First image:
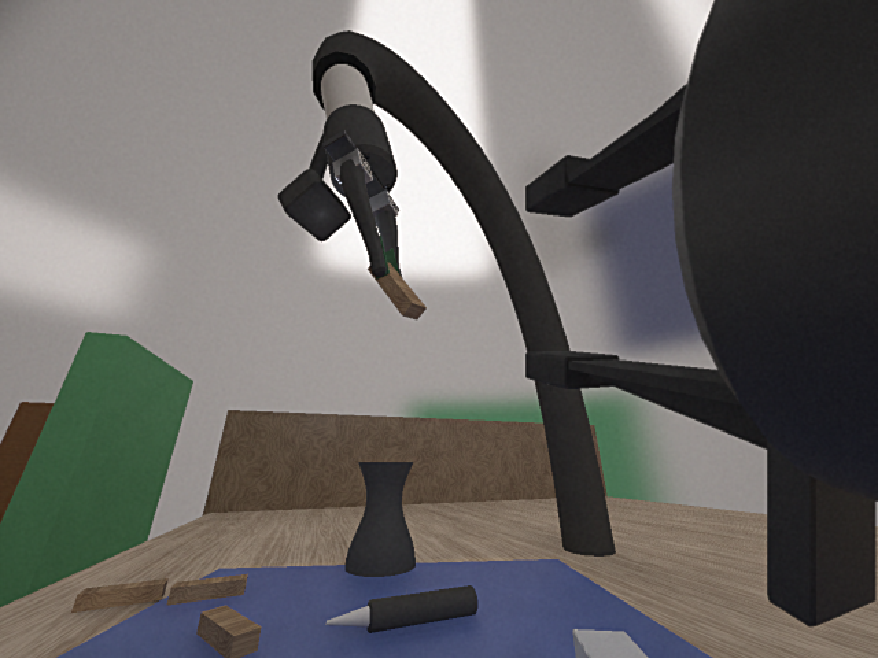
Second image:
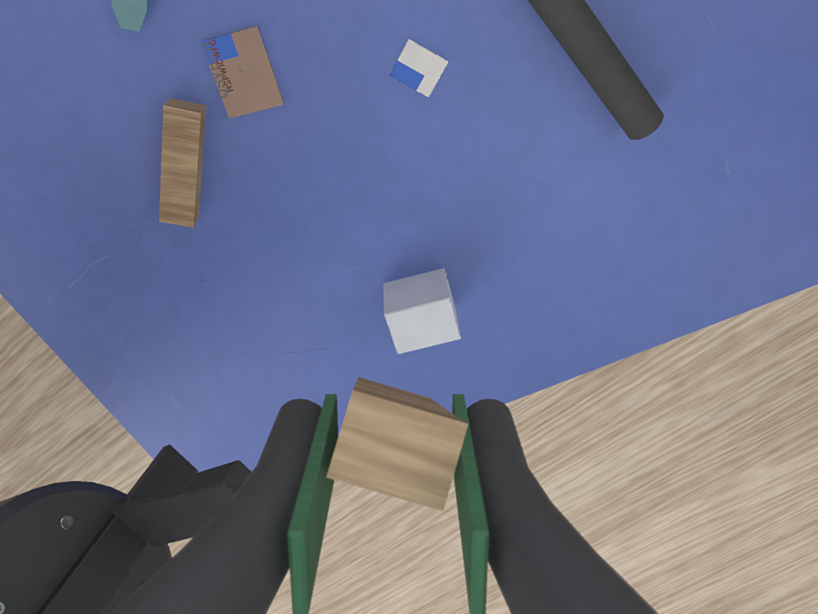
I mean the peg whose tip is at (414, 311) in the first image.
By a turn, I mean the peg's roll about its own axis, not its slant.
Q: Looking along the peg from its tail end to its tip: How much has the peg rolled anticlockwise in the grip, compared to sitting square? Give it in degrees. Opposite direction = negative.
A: -16.5
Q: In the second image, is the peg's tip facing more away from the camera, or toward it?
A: Away
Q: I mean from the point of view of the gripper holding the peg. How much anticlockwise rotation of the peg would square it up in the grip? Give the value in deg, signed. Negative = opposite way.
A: 16.5
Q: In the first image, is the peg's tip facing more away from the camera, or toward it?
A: Toward
